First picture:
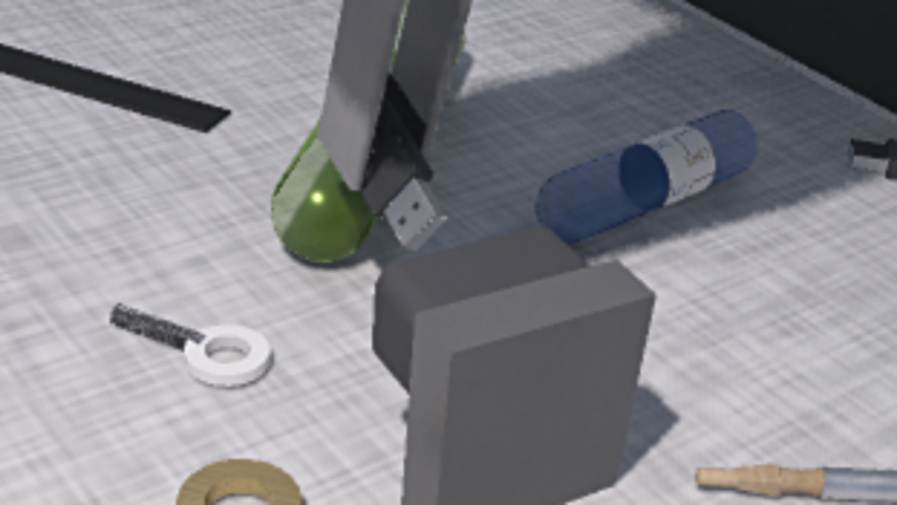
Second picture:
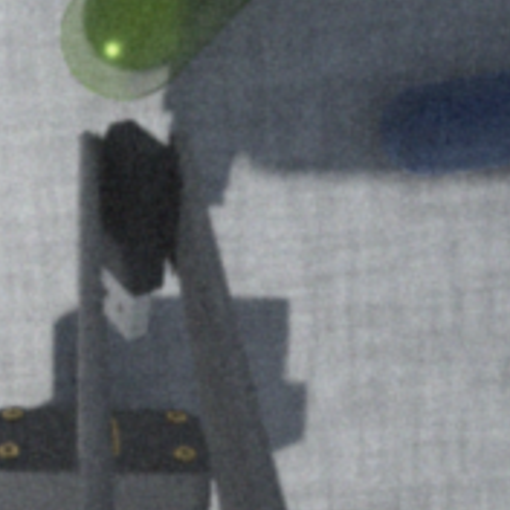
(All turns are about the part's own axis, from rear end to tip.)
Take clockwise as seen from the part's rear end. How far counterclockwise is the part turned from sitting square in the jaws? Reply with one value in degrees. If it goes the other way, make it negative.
29.5

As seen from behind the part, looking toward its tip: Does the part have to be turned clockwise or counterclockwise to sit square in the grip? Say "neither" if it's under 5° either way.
Clockwise
